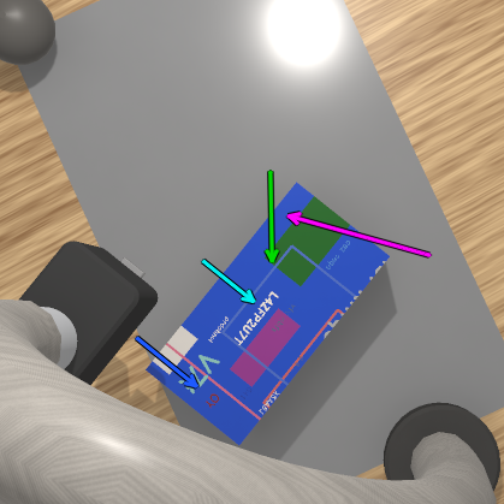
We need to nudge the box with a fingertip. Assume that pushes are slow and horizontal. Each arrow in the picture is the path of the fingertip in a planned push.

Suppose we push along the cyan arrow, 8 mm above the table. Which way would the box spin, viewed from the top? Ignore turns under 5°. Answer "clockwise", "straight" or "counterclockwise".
straight
